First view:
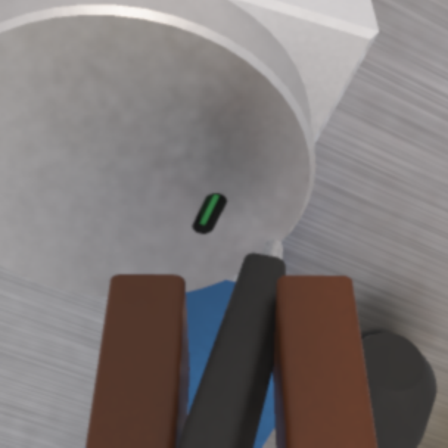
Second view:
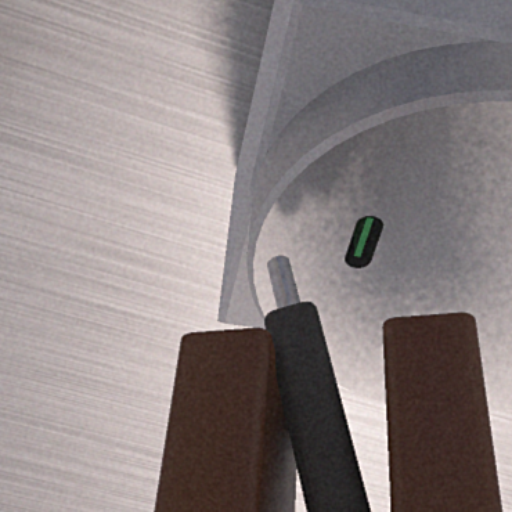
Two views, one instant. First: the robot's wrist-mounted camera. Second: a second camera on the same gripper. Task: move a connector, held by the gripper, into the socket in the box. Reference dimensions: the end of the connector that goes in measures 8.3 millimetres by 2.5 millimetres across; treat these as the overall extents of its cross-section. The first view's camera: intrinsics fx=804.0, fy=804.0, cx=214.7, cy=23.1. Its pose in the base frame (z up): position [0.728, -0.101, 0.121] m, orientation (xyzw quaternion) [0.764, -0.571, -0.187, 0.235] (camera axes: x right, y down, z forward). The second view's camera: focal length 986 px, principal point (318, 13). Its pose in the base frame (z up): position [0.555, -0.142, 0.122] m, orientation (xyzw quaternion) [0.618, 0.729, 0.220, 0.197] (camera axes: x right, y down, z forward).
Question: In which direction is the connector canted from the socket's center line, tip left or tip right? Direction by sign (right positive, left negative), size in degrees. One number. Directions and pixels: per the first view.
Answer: 13
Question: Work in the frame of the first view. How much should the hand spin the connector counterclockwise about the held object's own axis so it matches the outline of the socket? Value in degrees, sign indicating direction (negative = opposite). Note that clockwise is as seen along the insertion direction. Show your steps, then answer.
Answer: Across its tip, its midline runs from (264, 262) to (282, 265)
Matched to the socket, that would run from (265, 259) to (281, 267)
So it's rolled about 20° counterclockwise
So: -20
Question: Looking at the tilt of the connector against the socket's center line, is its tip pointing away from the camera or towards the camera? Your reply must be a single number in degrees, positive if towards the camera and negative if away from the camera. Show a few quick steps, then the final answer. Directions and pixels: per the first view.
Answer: If it were straight, the connector would be seen about 52° from end-on
It's seen about 37° from end-on
Its tail end leans 52 - 37 = 15° towards the camera, so its tip points away from the camera
So: -15
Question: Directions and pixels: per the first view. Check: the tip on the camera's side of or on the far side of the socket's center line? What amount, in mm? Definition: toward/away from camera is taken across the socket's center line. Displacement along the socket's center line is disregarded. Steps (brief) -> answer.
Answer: The first view: tip at (273, 263), socket at (209, 214)
The second view: tip at (280, 272), socket at (363, 242)
Let g be the gap along the axis, d the offset away from the first view's camera, and s the offset to the right in the first view
s ≈ 9.0 mm
In the first view it looks 6.5 mm out along the axis: 0.75 g + 0.67 d - 0.03 s = 6.5
In the second view it looks 3.0 mm out along the axis: 0.74 g - 0.67 d + 0.07 s = 3.0
Solving: g = 6.1 mm, d = 3.2 mm
So: far side, 3.2 mm
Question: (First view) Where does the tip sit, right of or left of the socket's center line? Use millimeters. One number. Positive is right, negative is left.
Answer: 9.0
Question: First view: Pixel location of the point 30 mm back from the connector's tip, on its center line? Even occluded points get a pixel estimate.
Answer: (223, 430)
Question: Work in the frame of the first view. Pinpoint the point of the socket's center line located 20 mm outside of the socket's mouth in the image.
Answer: (205, 336)
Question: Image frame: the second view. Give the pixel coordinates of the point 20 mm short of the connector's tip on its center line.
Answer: (325, 453)
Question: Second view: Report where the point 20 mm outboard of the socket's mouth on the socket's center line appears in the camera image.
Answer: (368, 392)
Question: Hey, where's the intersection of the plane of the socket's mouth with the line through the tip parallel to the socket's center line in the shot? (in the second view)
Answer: (283, 230)
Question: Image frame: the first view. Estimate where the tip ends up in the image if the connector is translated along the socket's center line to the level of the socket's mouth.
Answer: (271, 229)
